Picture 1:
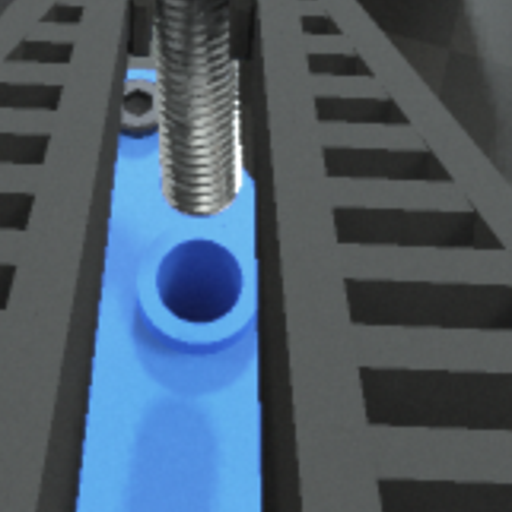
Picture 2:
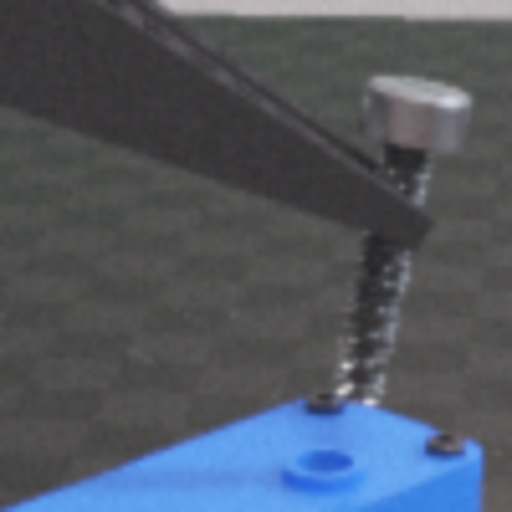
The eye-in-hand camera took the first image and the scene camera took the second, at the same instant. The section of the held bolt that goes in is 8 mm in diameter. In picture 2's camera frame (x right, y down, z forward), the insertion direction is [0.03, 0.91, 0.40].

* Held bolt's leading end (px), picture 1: (200, 187)
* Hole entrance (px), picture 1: (199, 280)
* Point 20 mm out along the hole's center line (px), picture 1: (206, 180)
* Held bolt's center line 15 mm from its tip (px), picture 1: (197, 79)
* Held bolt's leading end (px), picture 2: (354, 397)
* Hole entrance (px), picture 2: (324, 461)
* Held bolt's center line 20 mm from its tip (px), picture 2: (382, 269)
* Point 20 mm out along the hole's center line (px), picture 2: (325, 337)
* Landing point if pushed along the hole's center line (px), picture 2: (354, 459)
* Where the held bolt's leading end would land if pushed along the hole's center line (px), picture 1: (197, 236)
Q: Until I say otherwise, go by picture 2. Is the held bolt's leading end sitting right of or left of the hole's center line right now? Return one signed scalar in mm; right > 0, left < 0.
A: 4.5
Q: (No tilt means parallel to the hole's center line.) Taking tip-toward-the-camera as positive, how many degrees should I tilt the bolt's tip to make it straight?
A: -5 degrees
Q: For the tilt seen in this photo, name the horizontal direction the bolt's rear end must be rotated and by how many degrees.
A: Left, 11°
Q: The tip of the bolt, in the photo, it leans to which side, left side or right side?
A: left
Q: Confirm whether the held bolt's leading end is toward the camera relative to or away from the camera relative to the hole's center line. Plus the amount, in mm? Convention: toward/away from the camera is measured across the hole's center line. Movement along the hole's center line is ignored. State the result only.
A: Away, 1.2 mm
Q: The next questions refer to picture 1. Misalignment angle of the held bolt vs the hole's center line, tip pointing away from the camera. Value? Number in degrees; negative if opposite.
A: -11
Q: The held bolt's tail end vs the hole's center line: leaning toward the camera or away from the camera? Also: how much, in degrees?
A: Away, 11 deg
